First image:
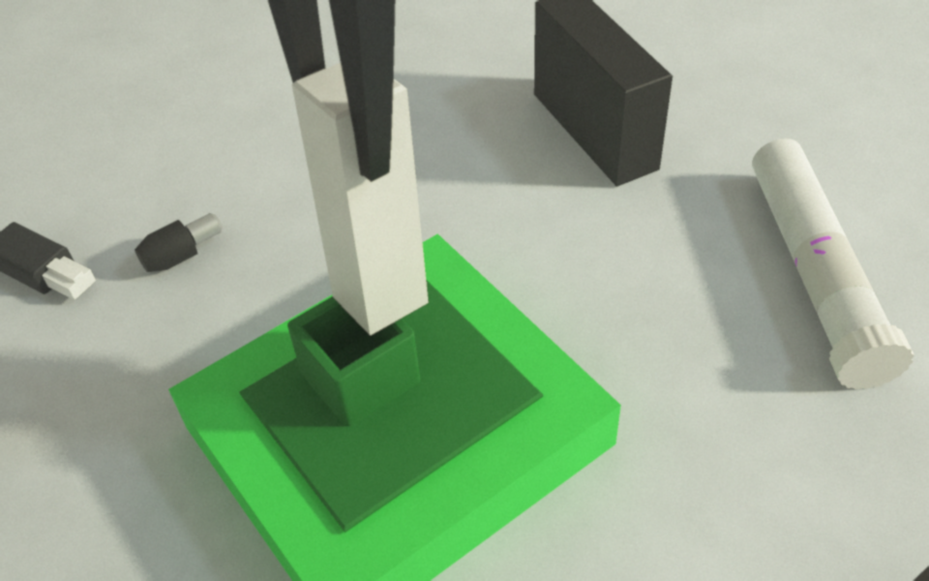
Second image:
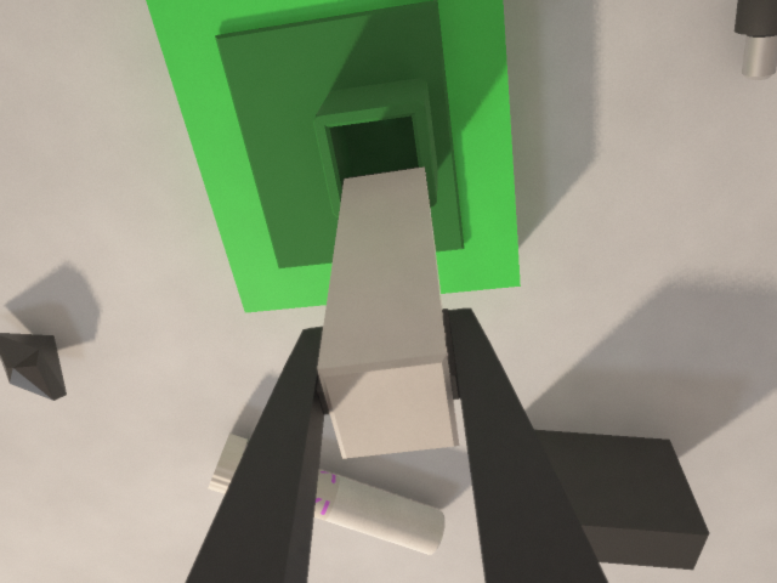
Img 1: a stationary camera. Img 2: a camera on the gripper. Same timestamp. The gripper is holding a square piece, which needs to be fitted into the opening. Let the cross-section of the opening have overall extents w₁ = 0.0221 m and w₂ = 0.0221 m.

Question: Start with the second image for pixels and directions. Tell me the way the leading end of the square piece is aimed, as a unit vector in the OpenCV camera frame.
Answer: [0.00, -0.55, 0.84]
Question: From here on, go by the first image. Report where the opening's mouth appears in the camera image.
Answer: (350, 327)
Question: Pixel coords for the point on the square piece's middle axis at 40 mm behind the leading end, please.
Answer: (366, 204)
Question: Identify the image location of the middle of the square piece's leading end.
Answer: (380, 301)
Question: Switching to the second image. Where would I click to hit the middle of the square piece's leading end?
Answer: (390, 207)
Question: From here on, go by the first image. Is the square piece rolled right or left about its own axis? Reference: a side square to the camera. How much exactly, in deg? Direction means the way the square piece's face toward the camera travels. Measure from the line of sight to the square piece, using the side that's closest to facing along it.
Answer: Right, 28°
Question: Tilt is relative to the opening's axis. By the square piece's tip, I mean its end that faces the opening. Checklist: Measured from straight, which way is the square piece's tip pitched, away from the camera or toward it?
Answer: The tip is pitched 4° toward the camera.
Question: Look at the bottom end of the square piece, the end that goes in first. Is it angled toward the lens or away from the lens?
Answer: toward
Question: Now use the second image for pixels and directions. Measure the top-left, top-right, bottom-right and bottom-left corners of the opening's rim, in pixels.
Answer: (328, 128), (411, 117), (422, 195), (344, 205)
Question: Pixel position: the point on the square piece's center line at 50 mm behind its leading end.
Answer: (390, 310)
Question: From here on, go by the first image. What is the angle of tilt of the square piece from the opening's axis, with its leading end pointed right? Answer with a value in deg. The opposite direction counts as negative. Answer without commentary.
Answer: -1
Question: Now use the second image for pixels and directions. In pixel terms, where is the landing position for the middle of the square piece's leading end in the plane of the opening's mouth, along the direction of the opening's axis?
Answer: (390, 206)
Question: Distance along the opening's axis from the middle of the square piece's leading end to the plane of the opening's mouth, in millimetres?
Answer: 1.3 mm
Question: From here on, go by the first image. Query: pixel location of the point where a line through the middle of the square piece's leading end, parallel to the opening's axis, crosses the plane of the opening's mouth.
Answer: (380, 304)
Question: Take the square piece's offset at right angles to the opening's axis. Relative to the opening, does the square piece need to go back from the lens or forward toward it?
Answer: Forward toward the lens, 7.2 mm.
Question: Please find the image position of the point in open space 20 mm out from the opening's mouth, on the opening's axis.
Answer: (341, 286)
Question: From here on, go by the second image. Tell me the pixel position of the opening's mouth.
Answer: (376, 162)
